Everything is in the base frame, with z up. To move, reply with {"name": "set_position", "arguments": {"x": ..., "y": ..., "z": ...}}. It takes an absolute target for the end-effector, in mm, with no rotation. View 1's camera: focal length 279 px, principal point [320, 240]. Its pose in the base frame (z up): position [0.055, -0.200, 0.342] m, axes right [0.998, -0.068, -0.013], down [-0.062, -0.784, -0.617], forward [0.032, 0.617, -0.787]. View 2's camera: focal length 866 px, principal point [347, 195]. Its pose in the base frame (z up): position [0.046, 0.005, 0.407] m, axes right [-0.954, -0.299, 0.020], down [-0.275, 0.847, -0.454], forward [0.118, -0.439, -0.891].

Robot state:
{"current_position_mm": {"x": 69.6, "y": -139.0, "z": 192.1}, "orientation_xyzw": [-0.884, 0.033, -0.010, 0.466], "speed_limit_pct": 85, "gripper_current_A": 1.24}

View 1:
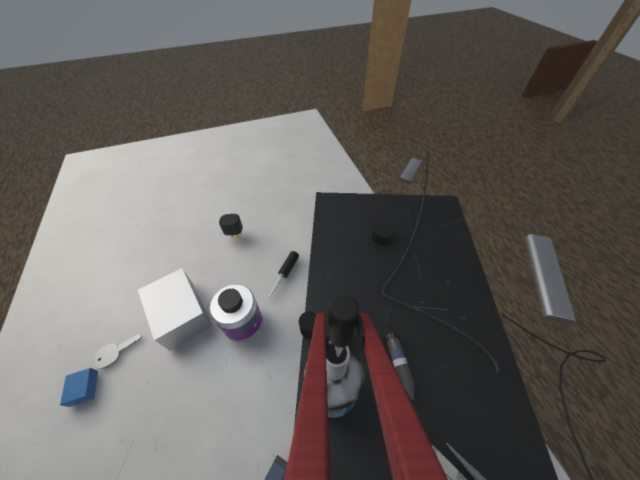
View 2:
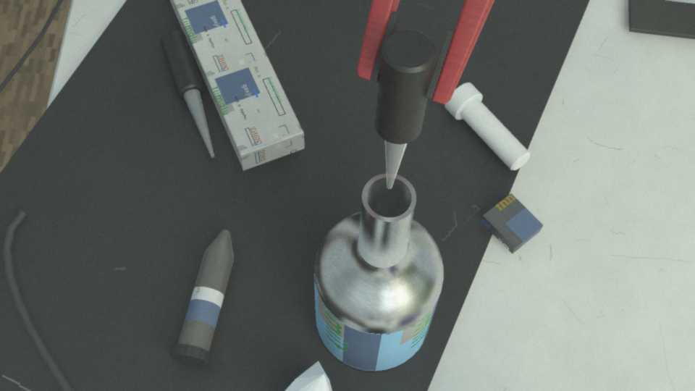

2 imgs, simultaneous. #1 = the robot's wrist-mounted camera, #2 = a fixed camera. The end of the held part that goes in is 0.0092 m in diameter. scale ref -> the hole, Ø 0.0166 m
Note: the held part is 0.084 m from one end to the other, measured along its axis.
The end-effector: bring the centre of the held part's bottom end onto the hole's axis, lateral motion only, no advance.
{"name": "set_position", "arguments": {"x": 68.7, "y": -136.1, "z": 192.1}}
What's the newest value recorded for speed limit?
85%
